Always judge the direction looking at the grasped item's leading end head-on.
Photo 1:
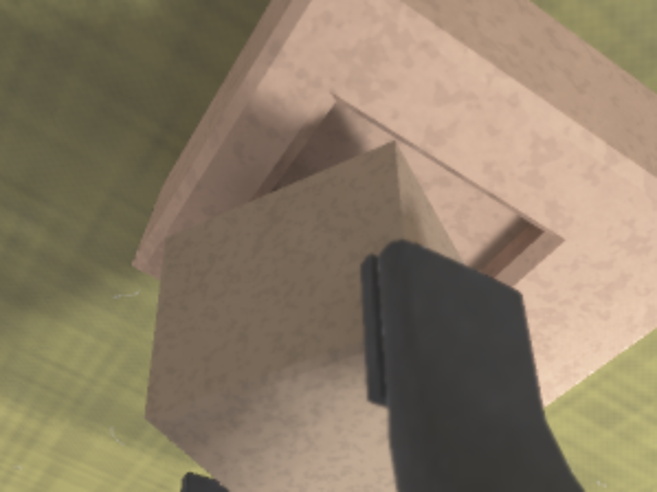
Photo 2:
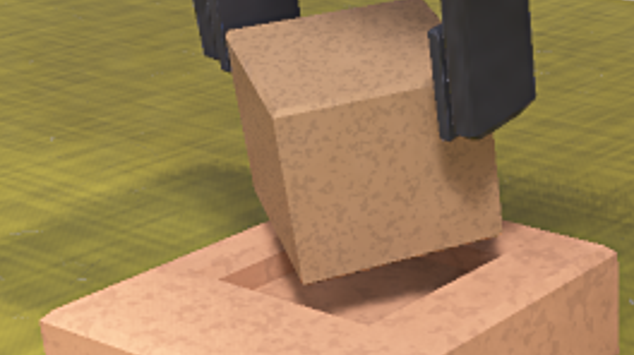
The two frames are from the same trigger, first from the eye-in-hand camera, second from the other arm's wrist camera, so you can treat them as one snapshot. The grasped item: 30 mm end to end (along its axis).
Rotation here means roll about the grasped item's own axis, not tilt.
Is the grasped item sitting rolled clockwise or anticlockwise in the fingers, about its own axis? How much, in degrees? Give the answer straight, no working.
Anticlockwise, 32 deg
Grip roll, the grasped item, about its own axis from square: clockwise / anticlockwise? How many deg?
Anticlockwise, 32 deg
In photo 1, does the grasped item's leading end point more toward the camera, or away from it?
Away
